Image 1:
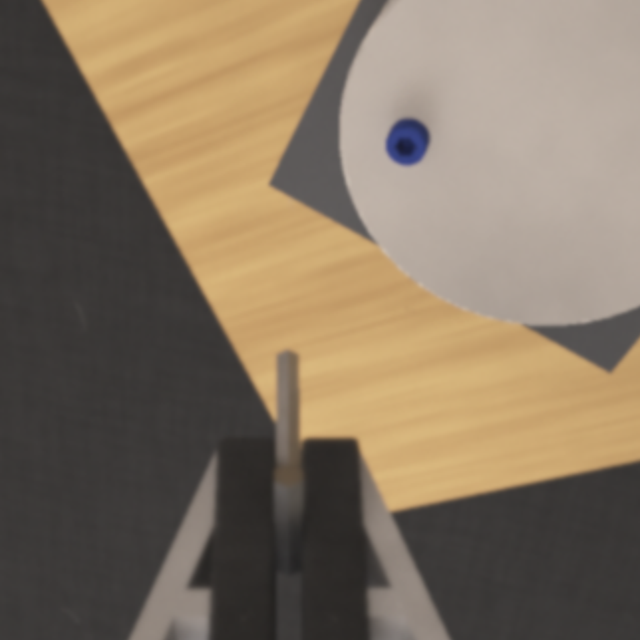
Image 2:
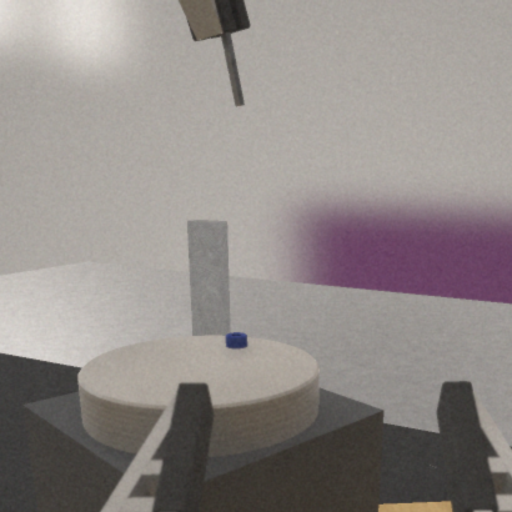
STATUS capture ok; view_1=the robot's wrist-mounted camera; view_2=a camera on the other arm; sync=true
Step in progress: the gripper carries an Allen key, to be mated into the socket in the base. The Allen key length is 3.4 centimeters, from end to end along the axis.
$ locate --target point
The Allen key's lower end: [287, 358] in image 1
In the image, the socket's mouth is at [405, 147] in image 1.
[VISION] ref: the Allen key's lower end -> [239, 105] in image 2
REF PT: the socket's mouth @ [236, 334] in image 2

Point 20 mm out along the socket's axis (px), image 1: [382, 199]
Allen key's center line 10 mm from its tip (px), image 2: [232, 67]
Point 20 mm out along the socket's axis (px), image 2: [234, 273]
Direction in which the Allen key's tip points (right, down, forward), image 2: [0.14, 0.85, 0.50]
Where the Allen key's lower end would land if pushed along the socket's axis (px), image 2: [244, 333]
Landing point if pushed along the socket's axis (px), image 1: [391, 135]
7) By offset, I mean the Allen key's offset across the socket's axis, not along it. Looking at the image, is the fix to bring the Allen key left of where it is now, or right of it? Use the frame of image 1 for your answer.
The fix is to bring it right.
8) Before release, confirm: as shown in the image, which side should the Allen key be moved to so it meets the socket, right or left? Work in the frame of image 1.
Right
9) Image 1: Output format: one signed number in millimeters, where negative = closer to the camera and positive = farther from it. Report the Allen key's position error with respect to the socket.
-0.8
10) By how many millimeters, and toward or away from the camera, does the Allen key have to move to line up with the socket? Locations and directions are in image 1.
0.8 mm away from the camera.
